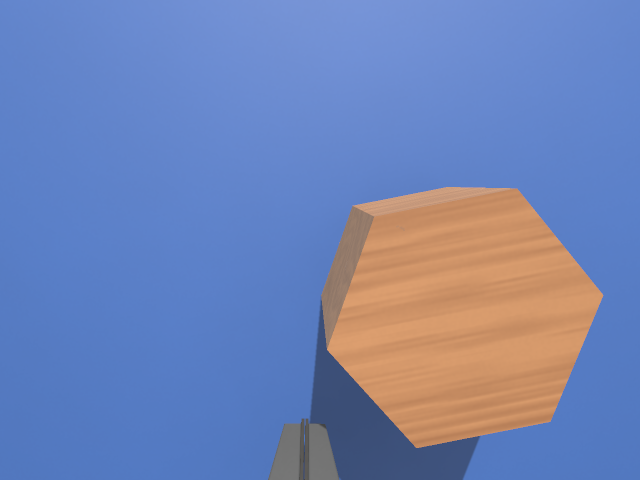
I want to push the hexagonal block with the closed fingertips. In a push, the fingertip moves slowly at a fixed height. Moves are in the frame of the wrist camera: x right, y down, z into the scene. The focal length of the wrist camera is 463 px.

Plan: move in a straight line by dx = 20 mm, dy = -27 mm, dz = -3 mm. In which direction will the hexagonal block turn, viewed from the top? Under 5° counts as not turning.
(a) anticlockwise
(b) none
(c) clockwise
b

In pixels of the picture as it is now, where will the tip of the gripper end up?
[386, 337]

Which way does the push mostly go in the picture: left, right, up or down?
up

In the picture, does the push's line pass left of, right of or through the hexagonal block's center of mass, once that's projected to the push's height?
Through it
